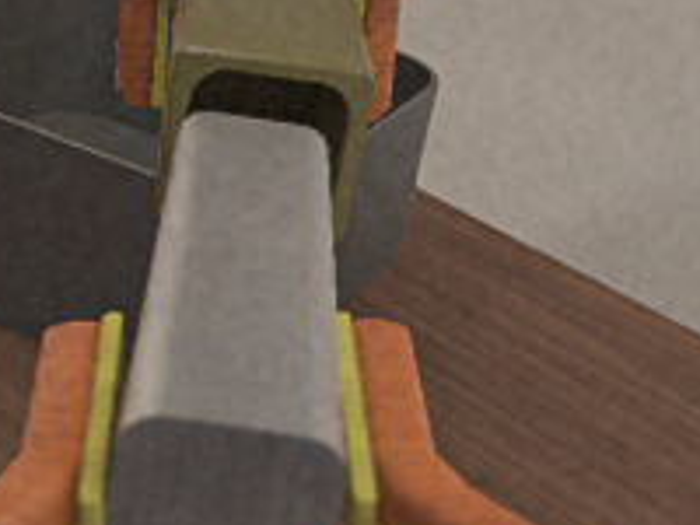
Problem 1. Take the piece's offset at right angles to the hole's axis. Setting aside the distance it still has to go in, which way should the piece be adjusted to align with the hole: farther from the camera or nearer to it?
Farther

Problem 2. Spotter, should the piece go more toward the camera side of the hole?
No

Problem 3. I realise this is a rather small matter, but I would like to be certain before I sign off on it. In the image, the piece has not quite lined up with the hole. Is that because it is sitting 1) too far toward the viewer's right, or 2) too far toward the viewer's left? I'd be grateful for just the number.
2

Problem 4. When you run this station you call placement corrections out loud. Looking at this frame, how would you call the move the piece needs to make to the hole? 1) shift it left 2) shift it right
2

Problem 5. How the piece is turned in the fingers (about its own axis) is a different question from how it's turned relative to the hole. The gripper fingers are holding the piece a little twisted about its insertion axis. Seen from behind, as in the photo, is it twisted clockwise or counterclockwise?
Clockwise

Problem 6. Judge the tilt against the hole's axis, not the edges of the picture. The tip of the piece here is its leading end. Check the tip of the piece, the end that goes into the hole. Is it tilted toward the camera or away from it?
Away from it

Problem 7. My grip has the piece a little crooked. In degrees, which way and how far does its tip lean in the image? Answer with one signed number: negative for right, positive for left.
-3°
